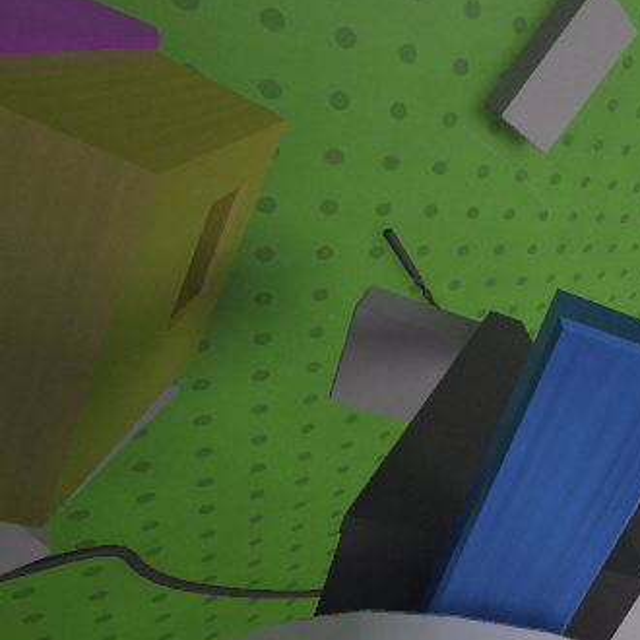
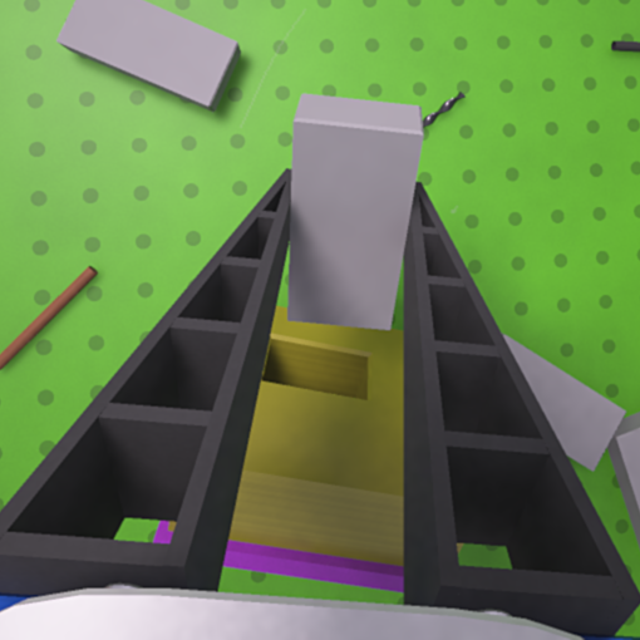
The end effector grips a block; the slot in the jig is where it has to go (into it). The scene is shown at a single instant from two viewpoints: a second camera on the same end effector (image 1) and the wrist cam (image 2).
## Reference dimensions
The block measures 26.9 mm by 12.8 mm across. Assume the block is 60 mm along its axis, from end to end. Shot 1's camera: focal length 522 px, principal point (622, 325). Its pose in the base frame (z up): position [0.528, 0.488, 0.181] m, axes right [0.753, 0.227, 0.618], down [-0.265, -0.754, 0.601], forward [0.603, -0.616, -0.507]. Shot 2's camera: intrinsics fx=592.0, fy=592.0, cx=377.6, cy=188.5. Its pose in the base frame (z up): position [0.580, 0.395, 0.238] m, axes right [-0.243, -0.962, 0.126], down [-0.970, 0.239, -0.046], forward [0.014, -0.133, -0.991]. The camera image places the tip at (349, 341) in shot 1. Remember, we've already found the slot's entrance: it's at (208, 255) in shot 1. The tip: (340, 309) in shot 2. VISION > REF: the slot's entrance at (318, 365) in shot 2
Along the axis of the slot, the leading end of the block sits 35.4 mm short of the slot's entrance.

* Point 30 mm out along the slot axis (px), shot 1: (339, 306)
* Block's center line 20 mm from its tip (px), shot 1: (431, 366)
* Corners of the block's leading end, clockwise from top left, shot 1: (370, 287), (344, 372), (328, 396), (354, 306)
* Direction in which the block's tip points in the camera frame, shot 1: [-0.90, -0.33, -0.29]
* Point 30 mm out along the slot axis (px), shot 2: (339, 291)
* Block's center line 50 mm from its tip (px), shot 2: (356, 149)
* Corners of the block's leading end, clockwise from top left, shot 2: (295, 289), (388, 298), (387, 329), (289, 320)
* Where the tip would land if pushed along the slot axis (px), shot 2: (314, 401)
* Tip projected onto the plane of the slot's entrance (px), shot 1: (178, 279)
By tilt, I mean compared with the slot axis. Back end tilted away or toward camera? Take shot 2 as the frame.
toward
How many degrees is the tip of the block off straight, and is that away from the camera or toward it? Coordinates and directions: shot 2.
8°, away from the camera
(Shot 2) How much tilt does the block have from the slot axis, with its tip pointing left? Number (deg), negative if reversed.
-7
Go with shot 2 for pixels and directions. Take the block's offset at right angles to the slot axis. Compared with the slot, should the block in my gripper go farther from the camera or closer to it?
It should go farther from the camera.
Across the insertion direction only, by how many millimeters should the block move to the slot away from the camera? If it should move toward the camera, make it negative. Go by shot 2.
+14 mm
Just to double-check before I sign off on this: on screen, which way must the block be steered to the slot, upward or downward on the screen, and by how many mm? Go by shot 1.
Upward, 7 mm
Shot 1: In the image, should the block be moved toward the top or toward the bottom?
Top
